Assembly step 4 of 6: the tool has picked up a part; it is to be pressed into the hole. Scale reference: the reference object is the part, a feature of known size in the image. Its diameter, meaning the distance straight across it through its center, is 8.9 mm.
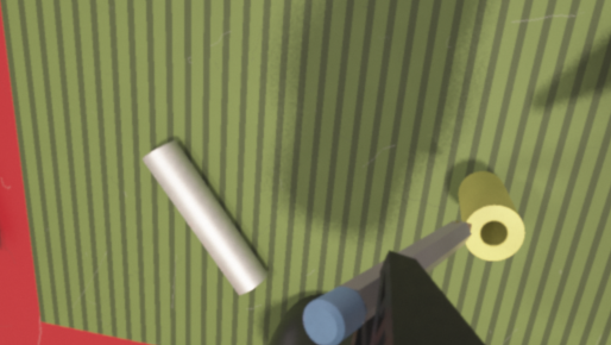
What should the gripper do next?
Tilt the part's back end 16.5° right and 13.8° farther from the camera, pivoting on its leading end. Shift the part 0.0076 m right and 0.0146 m farther from the camera. Then guide it straight in.
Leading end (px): (471, 224)
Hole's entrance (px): (493, 233)
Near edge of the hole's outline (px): (490, 221)
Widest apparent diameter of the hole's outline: 28 px
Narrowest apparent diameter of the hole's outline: 25 px
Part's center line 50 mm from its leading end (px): (420, 258)
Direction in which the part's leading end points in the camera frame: [0.46, -0.15, 0.88]
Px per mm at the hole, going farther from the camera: 2.2
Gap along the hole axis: 0.0217 m
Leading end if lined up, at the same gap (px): (500, 255)
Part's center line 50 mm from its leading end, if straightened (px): (483, 291)
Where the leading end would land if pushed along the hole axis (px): (467, 205)
